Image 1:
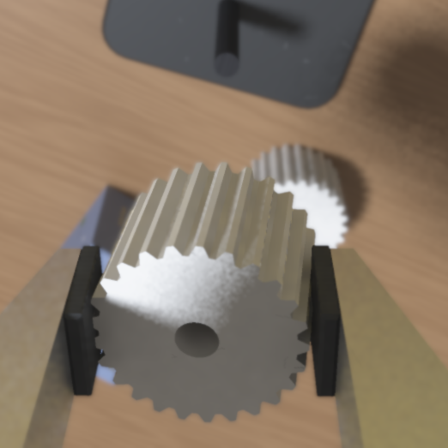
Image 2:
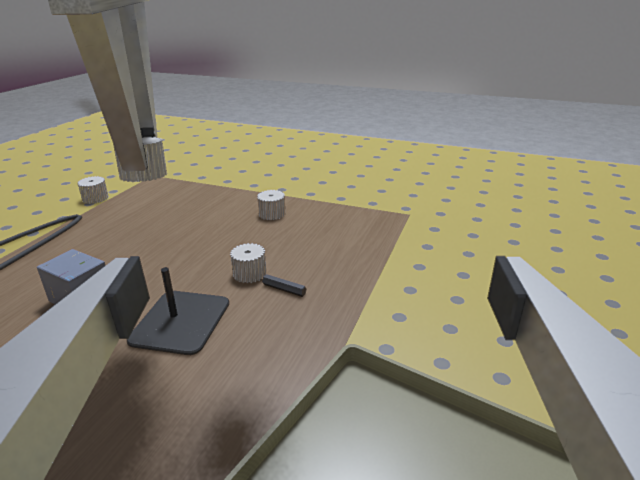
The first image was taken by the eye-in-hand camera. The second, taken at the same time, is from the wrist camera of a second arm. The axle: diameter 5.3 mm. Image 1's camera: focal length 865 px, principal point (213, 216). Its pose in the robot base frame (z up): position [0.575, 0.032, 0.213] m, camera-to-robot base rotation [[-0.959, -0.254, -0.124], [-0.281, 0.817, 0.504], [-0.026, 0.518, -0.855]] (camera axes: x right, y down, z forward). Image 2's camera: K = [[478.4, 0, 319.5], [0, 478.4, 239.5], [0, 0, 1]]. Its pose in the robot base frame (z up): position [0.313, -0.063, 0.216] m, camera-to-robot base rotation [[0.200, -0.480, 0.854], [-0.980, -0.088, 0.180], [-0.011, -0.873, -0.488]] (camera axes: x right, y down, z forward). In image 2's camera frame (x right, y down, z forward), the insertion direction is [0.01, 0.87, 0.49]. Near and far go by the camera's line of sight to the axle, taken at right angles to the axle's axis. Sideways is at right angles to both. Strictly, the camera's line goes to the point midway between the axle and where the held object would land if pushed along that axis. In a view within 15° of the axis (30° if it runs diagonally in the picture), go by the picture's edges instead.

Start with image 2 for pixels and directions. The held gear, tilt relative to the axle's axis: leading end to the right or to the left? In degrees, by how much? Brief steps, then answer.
Leading end at (143, 176)
10 mm back along its center line: (141, 159)
If it were straight, that would be at (140, 160)
The difference has a component of 0.6 px to the right
At about 1.77 px/mm, that's 0.6 / 1.77 = 0.3 mm
Its tail end leans asin(0.3 / 10) = 2° that way, so its leading end points to the left
So: 2 deg left

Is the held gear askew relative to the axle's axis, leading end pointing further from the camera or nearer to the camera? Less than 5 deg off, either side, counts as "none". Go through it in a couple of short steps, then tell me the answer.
If it were straight, the held gear would be seen about 70° from end-on
It's seen about 77° from end-on
Its tail end leans 77 - 70 = 7° further from the camera, so its leading end points nearer to the camera
So: Nearer
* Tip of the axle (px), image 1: (226, 65)
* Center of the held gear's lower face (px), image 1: (220, 246)
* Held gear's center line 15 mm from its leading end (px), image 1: (204, 310)
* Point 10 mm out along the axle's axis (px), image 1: (225, 83)
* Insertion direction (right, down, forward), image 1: [0.03, -0.52, 0.85]
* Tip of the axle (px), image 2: (164, 269)
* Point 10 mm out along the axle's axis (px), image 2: (162, 256)
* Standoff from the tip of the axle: 67.1 mm
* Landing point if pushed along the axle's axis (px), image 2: (162, 269)
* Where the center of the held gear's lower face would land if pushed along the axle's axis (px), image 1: (226, 71)

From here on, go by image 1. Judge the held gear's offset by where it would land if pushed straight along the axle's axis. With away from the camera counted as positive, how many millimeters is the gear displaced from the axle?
1.3 mm

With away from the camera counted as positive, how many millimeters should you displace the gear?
-1.3 mm
